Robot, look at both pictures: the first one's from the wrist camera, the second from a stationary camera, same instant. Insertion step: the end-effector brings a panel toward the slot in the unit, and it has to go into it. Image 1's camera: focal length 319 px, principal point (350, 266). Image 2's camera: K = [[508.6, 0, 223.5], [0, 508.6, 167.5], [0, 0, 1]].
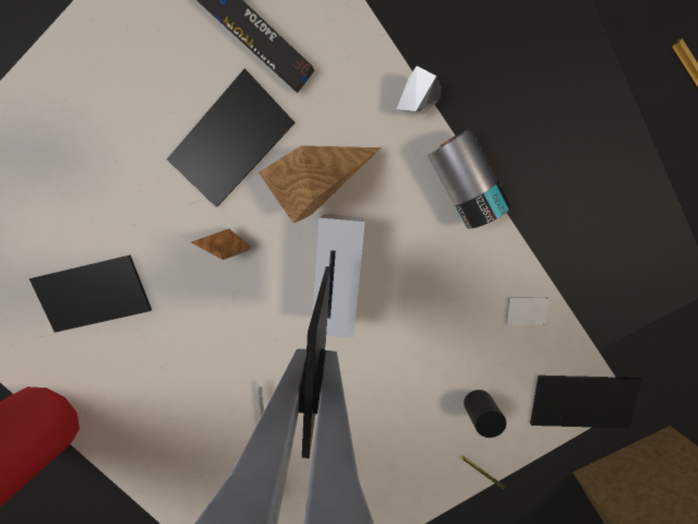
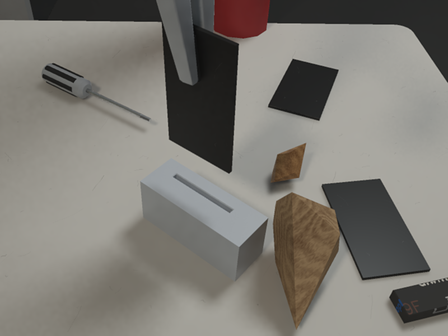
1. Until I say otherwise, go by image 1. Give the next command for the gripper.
Move the panel 3.3 mm toward the viewer. Then slide it straight in.
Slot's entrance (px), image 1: (330, 285)
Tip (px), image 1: (325, 305)
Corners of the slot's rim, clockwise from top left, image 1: (330, 250), (335, 250), (330, 318), (325, 318)
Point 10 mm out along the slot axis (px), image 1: (329, 289)
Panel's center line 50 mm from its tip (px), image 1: (318, 344)
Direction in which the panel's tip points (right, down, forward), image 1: [-0.01, -0.24, 0.97]
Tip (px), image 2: (199, 155)
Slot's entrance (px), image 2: (202, 192)
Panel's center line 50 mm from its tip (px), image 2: (199, 90)
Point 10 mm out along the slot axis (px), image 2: (202, 182)
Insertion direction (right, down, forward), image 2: [-0.05, 0.72, 0.69]
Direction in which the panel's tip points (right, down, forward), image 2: [-0.03, 0.71, 0.70]
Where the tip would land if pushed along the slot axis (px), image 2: (198, 189)
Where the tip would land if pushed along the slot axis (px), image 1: (329, 290)
